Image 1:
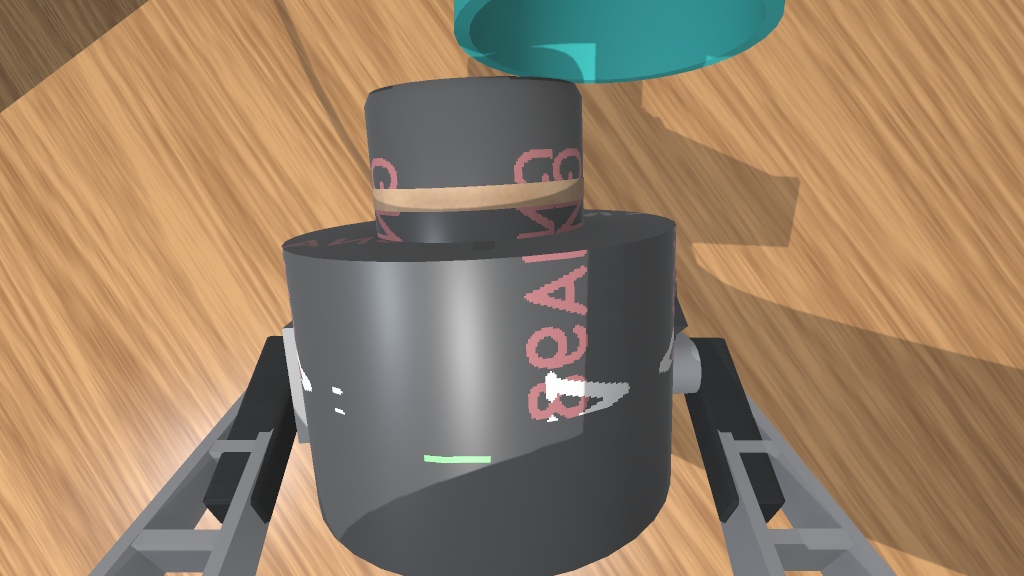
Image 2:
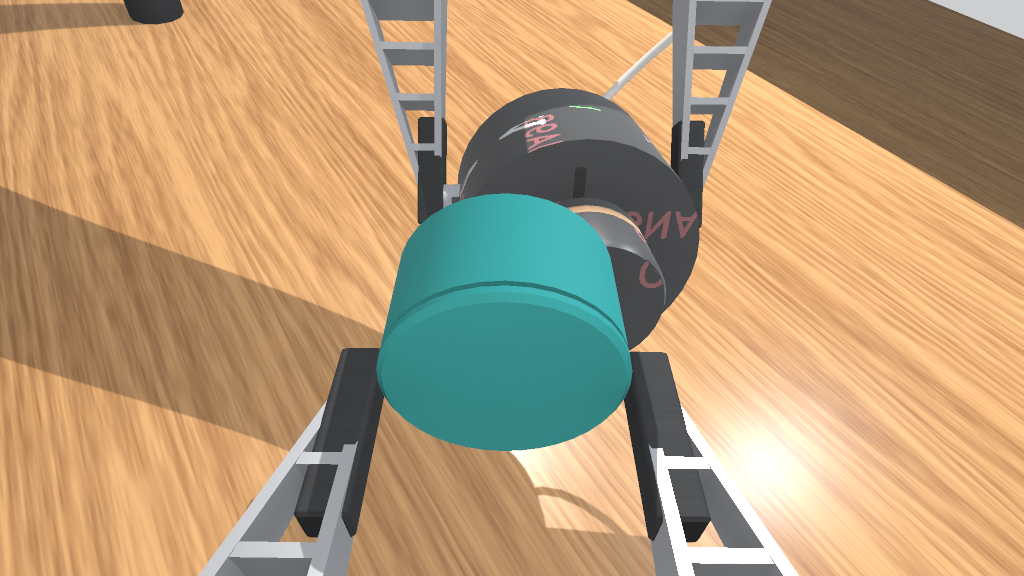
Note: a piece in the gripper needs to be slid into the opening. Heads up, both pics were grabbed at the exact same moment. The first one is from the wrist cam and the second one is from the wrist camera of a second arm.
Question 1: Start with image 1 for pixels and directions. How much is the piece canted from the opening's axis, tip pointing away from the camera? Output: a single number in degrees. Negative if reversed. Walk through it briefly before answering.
If it were straight, the piece would be seen about 74° from end-on
It's seen about 83° from end-on
Its back end leans 83 - 74 = 9° away from the camera, so its tip points towards the camera
Final answer: -9
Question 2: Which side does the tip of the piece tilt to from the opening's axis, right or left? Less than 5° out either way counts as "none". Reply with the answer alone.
none
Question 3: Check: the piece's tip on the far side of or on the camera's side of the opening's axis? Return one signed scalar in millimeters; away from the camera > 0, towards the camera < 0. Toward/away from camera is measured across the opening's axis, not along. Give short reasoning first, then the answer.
Image 1: tip at (473,92), opening at (610,36)
Image 2: tip at (591,309), opening at (505,282)
Let g be the gap along the axis, d the offset away from image 1's camera, and s the offset to the right in image 1
s ≈ -18.6 mm
In image 1 it looks 6.4 mm out along the axis: 0.94 g + 0.35 d + 0.04 s = 6.4
In image 2 it looks -5.2 mm out along the axis: 0.68 g - 0.73 d + 0.05 s = -5.2
Solving: g = 4.0 mm, d = 9.6 mm
Final answer: 9.6
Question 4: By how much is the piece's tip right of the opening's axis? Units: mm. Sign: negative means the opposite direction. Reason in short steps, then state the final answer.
Tip at (473,92), opening at (610,36)
Gap along the axis ≈ 4.1 mm
Pushed straight in, it lands at (473,63)
Its miss has a component of 136.0 px left
Scale that way ≈ 7.31 px/mm
Offset = 136.0 / 7.31 = 18.6 mm
Final answer: -18.6
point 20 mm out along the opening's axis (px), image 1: (606,195)
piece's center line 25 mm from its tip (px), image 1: (483,259)
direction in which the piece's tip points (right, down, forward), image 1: [-0.05, -0.97, -0.23]
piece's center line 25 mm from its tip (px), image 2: (573,248)
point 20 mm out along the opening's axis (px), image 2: (506,219)
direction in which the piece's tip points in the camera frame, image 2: [0.05, 0.57, -0.82]
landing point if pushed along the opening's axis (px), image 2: (593,323)
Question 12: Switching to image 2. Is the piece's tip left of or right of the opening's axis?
right
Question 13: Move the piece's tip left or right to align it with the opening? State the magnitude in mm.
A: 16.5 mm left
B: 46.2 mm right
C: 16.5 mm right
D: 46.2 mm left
A
